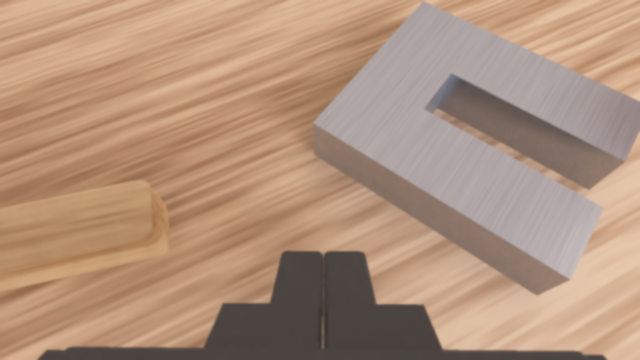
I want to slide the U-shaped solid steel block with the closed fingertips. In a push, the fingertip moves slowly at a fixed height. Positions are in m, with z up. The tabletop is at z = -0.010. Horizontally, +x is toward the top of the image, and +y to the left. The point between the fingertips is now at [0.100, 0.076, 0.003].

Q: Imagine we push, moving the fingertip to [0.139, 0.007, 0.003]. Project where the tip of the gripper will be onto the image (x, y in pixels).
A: [506, 166]

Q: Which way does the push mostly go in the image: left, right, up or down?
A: right

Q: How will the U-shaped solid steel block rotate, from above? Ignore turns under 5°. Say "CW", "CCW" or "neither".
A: CCW

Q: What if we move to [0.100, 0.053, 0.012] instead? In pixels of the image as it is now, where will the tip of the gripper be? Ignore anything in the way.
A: [395, 261]

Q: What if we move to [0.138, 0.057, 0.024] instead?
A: [380, 137]
